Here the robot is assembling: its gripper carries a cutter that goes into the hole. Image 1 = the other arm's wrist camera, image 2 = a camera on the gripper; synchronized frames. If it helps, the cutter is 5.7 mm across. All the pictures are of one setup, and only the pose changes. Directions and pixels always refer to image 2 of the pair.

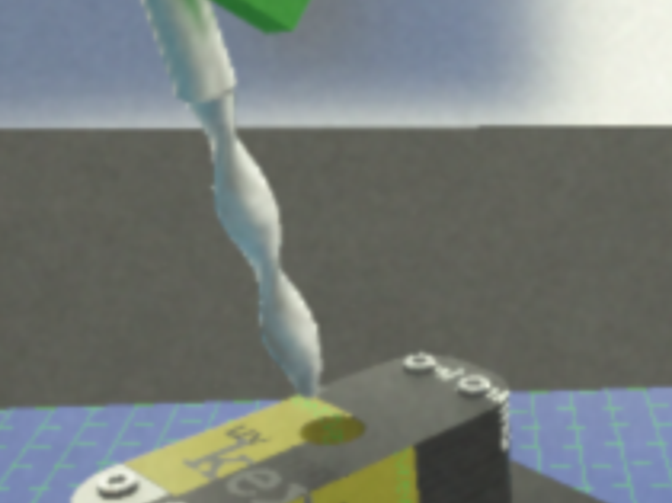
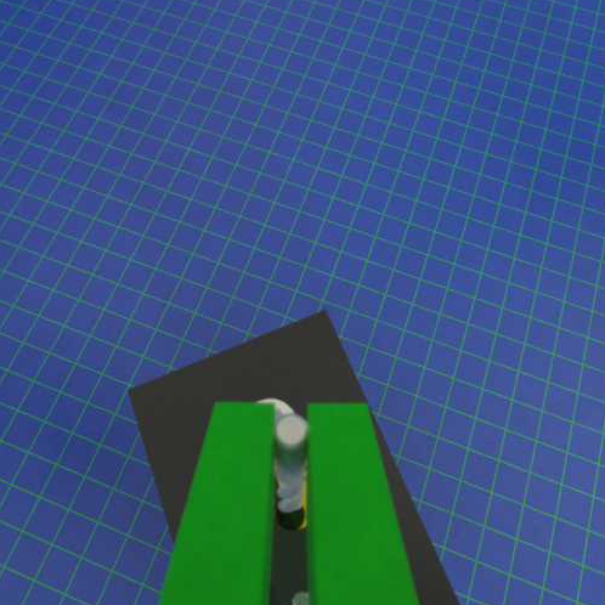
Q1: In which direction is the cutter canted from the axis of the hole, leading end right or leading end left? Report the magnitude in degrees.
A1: 0 degrees
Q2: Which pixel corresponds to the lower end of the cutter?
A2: (290, 504)
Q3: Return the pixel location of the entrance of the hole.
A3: (290, 515)

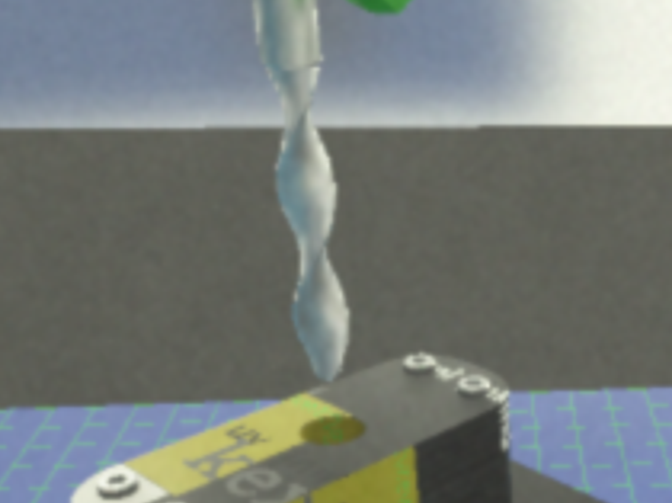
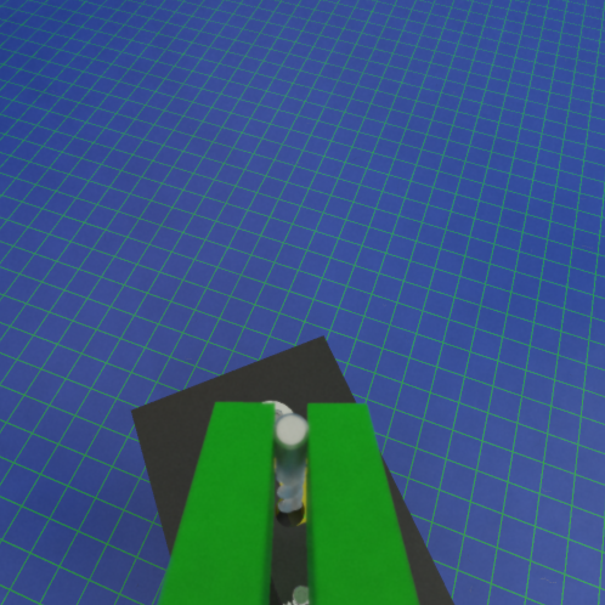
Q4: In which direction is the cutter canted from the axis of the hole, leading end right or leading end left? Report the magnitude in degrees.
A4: 0 degrees
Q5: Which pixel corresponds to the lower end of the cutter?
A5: (290, 504)
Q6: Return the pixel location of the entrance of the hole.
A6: (289, 510)

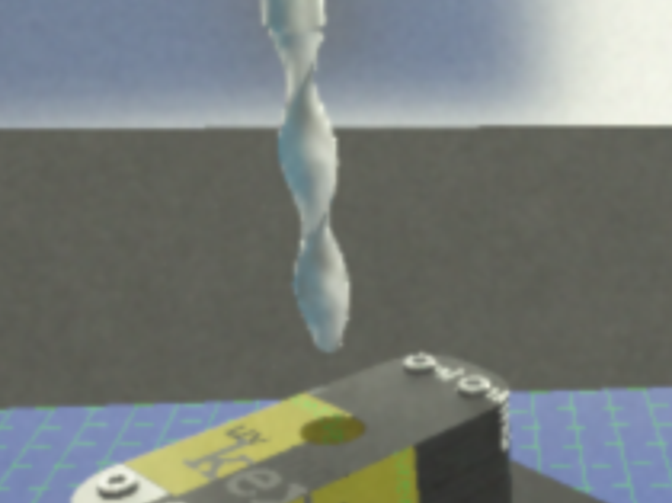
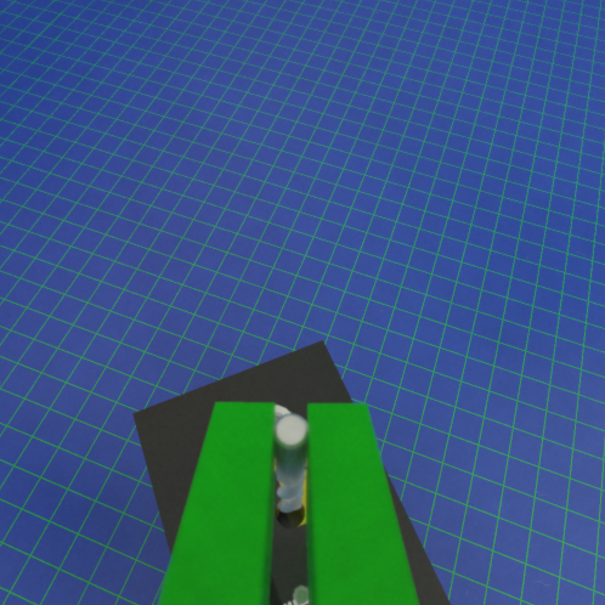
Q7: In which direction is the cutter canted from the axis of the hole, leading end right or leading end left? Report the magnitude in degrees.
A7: 0 degrees
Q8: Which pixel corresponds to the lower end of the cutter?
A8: (290, 504)
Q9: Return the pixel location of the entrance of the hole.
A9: (290, 512)
